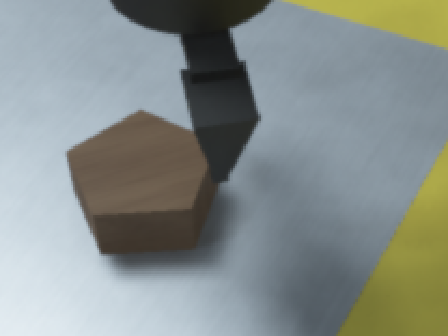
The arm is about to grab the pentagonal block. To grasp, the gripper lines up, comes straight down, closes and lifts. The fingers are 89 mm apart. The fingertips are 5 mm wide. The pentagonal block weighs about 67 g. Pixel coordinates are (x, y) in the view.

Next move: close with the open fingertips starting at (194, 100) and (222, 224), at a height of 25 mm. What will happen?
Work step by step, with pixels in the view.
Way in: clear.
The fingers overlap it by 5 mm from their tips.
They meet a corner or a slope.
That's too steep for friction to hold.
Answer: It slips out as the fingers close.
